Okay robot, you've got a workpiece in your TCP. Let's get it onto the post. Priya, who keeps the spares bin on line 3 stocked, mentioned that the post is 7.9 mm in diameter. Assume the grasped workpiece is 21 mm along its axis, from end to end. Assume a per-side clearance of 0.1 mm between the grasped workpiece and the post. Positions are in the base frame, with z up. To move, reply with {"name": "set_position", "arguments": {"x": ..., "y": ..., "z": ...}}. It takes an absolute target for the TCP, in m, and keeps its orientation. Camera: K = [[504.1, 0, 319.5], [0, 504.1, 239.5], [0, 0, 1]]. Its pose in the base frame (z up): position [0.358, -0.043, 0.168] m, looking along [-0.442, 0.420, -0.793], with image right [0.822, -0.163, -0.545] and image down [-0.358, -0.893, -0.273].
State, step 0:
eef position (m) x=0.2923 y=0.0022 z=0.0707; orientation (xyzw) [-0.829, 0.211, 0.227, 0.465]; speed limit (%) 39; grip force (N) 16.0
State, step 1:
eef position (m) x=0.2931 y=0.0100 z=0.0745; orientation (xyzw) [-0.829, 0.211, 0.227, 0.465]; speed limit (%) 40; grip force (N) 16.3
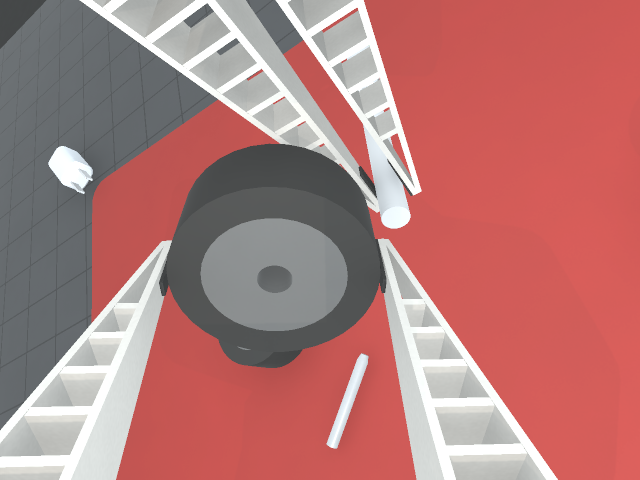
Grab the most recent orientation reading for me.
[-0.829, 0.211, 0.227, 0.465]
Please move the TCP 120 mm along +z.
{"name": "set_position", "arguments": {"x": 0.2931, "y": 0.0100, "z": 0.1945}}
